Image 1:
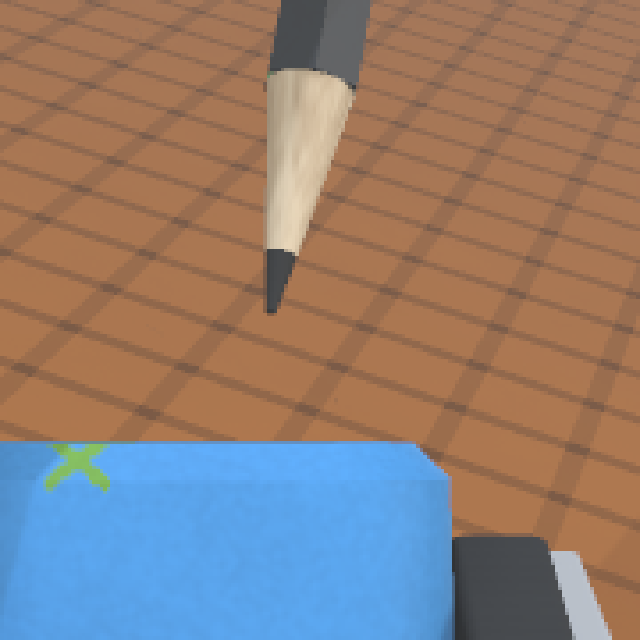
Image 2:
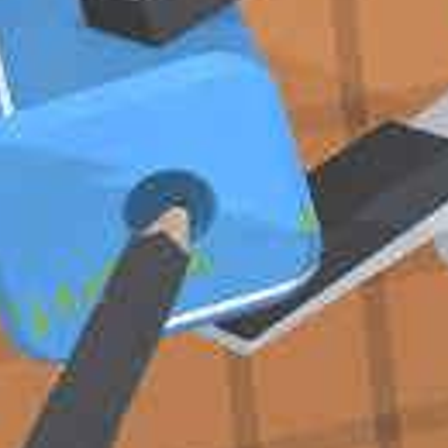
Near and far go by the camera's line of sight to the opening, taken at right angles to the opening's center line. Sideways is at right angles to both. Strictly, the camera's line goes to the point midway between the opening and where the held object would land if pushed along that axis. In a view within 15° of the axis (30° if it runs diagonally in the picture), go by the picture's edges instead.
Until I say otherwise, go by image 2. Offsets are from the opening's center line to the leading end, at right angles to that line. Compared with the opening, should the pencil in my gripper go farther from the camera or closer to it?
It should go farther from the camera.

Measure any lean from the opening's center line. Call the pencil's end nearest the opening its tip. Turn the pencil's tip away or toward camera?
toward

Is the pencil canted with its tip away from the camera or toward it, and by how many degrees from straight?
Tip away from the camera, 12°

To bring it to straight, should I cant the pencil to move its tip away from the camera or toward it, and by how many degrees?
Tip toward the camera, 12°

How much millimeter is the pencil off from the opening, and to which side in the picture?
2 mm to the right

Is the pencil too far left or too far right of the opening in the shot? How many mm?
Right, 2 mm

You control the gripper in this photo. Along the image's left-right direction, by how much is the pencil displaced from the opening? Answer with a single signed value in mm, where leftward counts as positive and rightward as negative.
-2 mm

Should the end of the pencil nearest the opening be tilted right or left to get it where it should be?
left

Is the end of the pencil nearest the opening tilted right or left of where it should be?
right
